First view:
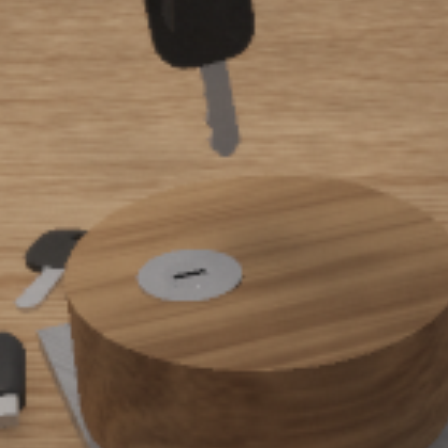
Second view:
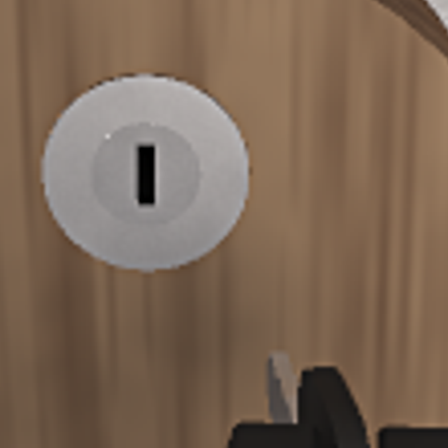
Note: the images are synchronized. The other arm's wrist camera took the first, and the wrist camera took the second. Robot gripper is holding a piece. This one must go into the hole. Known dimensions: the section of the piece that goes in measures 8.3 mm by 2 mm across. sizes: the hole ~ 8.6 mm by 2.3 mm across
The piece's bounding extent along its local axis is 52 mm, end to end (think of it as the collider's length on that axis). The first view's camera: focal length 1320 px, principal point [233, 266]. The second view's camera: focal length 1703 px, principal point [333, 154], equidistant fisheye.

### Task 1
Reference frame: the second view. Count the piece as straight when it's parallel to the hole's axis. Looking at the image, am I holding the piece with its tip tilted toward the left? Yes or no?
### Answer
Yes
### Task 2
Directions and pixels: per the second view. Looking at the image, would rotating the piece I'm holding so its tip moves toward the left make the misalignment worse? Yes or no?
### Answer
Yes
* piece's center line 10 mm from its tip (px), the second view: [287, 405]
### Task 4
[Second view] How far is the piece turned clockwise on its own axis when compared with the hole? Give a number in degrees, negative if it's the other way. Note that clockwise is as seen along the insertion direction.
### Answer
0
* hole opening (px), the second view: [145, 175]
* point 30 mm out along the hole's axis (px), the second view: [134, 266]
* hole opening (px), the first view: [189, 274]
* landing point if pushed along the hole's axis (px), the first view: [230, 234]
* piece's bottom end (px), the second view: [274, 373]
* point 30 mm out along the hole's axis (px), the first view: [182, 168]
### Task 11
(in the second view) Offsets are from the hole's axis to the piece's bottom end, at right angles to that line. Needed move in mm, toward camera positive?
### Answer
16.3 mm
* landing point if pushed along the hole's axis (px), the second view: [269, 293]
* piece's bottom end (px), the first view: [226, 155]
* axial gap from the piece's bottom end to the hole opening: 23.5 mm
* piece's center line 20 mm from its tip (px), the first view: [213, 82]
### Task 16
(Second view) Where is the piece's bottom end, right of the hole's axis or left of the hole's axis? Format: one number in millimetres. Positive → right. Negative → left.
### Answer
16.6
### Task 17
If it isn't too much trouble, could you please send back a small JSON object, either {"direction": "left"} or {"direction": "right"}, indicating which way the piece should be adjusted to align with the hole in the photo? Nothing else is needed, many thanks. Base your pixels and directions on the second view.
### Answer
{"direction": "left"}
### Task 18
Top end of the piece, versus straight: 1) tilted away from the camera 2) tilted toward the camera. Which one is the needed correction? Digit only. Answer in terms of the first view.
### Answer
2
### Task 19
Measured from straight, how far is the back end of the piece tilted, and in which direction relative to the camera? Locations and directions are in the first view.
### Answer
5°, away from the camera
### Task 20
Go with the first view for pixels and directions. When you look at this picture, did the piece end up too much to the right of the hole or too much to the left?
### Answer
right
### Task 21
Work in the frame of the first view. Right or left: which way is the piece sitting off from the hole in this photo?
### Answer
right
